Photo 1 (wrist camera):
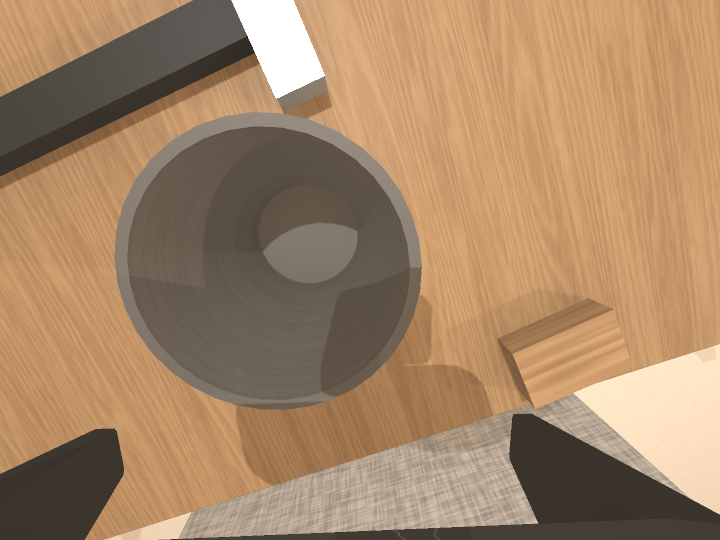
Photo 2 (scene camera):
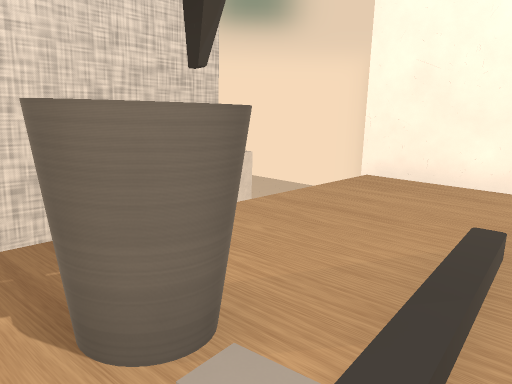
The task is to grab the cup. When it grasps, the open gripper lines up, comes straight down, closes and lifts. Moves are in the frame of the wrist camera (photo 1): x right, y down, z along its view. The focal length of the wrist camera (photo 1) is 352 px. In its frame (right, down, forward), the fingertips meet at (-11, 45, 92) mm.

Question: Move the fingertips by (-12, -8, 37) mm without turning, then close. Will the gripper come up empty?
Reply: Yes

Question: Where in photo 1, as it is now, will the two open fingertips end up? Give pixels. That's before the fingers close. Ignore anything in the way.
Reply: (156, 375) and (436, 366)
